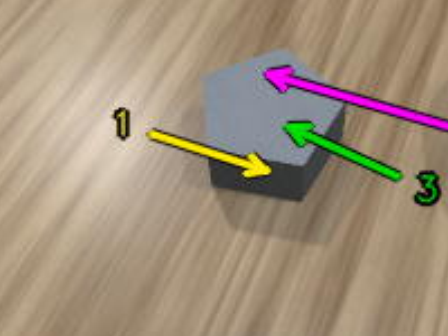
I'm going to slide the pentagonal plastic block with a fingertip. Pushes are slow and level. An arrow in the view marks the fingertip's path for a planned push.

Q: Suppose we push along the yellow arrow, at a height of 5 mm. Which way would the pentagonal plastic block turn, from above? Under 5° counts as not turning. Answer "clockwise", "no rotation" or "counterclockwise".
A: counterclockwise
